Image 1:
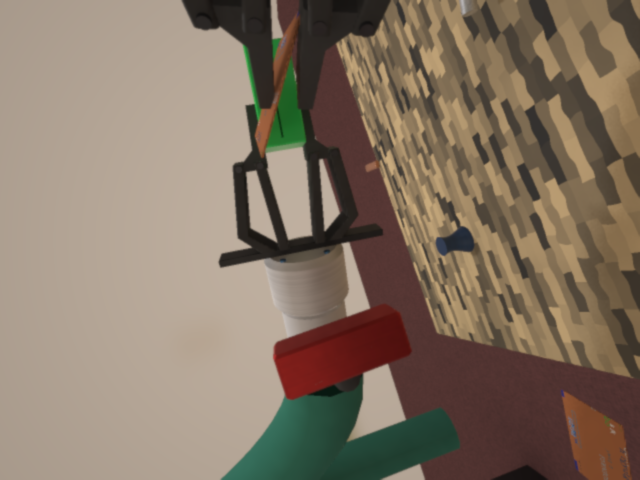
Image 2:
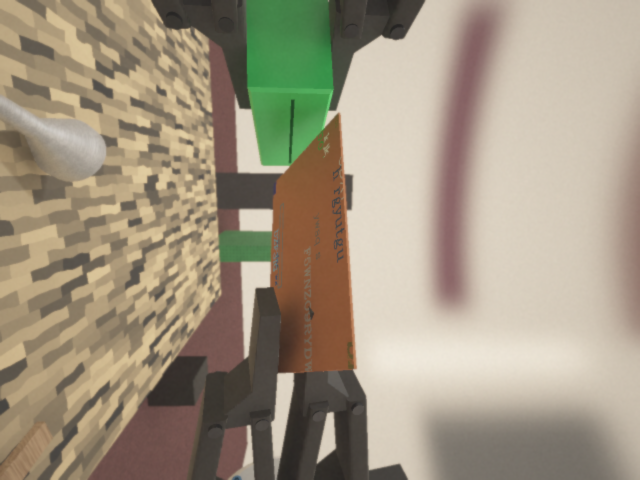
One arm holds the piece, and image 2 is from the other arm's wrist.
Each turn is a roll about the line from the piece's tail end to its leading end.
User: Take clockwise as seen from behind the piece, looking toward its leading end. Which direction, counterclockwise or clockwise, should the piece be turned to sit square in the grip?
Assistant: Counterclockwise
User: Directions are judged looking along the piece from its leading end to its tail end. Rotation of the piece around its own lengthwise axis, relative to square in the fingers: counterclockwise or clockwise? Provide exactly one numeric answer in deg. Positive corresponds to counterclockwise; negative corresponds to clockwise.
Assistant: 18
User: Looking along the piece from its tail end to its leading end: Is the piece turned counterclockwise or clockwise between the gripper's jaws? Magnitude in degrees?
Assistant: 18° clockwise
